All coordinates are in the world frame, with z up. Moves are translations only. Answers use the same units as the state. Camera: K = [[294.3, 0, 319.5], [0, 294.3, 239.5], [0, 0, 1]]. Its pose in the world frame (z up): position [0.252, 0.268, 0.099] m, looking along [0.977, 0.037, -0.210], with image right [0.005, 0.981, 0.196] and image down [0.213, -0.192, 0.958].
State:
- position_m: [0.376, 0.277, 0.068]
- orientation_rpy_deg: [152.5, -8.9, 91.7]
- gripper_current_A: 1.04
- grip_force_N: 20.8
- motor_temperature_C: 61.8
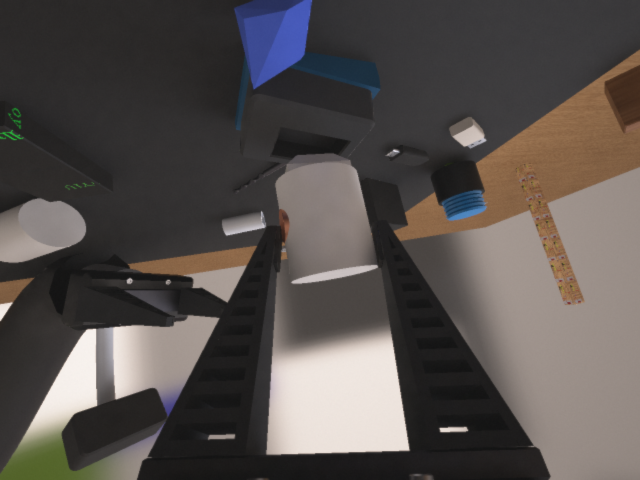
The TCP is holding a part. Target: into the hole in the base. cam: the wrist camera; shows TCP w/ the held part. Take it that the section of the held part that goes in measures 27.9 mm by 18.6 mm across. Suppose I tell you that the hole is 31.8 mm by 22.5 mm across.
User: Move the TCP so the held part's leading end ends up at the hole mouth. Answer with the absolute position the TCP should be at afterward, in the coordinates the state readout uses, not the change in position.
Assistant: [0.380, 0.277, 0.059]
